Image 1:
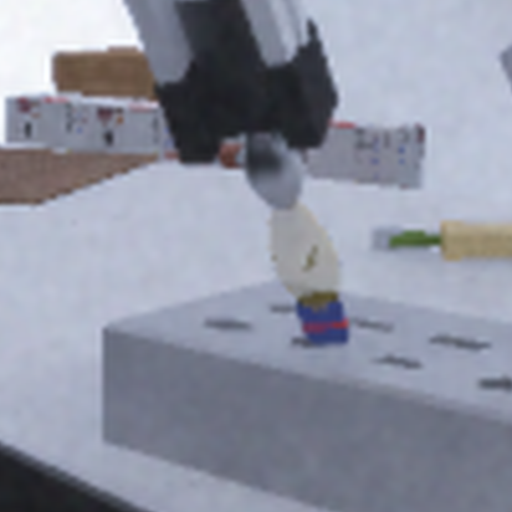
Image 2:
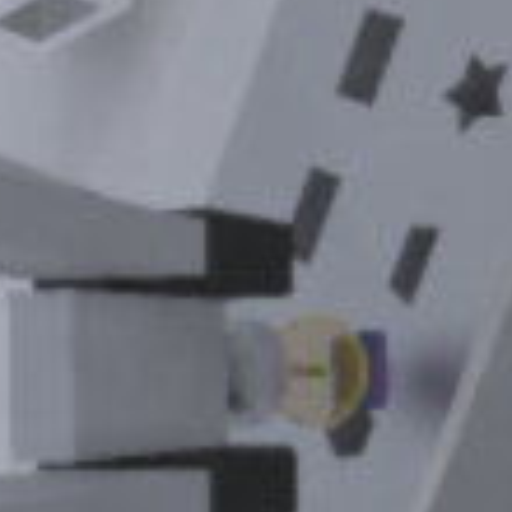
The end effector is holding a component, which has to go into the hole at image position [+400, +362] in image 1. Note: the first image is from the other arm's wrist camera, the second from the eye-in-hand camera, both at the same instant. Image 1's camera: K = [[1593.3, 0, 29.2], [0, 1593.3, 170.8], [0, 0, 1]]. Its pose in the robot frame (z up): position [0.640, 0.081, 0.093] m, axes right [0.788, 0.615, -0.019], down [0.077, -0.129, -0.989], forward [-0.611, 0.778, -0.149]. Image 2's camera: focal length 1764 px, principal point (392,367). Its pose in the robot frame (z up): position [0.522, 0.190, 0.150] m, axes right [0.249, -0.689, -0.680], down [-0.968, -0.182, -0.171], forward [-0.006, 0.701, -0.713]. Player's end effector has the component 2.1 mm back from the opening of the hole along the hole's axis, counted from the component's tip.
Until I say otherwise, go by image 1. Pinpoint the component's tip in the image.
(333,341)

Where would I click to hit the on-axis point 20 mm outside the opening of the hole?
(402,241)

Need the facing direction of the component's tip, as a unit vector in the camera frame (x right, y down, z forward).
[0.35, 0.83, 0.43]

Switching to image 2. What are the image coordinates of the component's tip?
(378,369)

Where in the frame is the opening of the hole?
(412,261)

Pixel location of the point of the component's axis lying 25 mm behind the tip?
(284,371)

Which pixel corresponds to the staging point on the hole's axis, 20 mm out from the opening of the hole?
(268,216)

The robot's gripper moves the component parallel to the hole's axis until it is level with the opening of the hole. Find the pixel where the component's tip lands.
(392,373)

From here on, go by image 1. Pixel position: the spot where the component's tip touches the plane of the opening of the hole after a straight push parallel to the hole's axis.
(333,353)

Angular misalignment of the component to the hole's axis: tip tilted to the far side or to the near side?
far side

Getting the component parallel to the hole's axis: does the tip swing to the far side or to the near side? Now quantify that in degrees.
22° to the near side

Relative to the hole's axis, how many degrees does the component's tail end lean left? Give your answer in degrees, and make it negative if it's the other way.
15

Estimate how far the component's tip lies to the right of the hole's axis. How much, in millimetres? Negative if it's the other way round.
-10.8

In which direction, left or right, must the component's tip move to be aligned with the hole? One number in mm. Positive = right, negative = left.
10.8

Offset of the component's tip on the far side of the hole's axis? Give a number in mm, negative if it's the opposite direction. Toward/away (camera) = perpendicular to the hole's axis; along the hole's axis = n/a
4.0

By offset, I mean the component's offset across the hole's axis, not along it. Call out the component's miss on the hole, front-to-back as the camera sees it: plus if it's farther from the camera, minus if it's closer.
+4.0 mm

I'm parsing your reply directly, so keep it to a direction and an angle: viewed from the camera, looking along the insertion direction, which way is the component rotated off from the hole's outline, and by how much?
counterclockwise 23°
